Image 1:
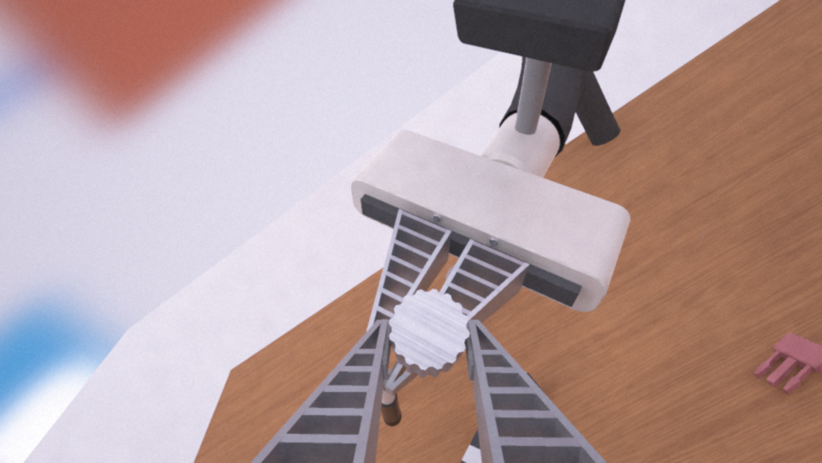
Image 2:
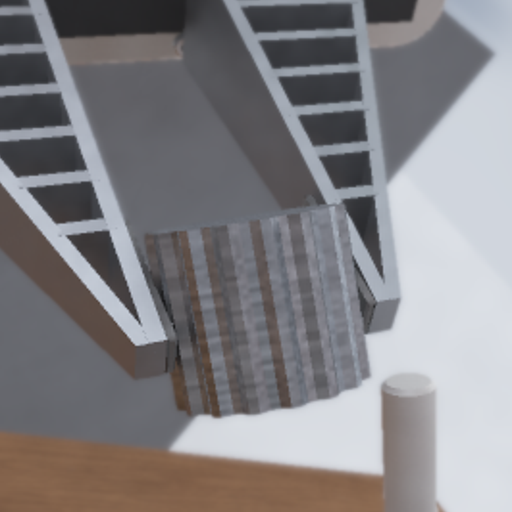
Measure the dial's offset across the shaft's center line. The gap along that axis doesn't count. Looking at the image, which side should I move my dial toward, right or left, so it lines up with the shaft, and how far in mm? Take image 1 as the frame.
Left, 20.8 mm
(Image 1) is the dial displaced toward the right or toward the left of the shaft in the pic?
toward the right
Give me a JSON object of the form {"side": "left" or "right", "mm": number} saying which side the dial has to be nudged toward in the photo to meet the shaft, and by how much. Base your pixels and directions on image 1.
{"side": "left", "mm": 20.8}
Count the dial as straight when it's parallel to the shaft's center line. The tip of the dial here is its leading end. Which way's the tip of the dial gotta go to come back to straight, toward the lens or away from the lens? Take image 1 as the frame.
Toward
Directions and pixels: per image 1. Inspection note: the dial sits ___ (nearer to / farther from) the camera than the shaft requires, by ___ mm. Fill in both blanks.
Nearer to, 3.4 mm
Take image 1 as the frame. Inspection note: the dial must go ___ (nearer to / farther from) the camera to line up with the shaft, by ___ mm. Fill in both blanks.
Farther from, 3.4 mm
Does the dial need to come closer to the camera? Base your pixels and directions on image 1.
No.
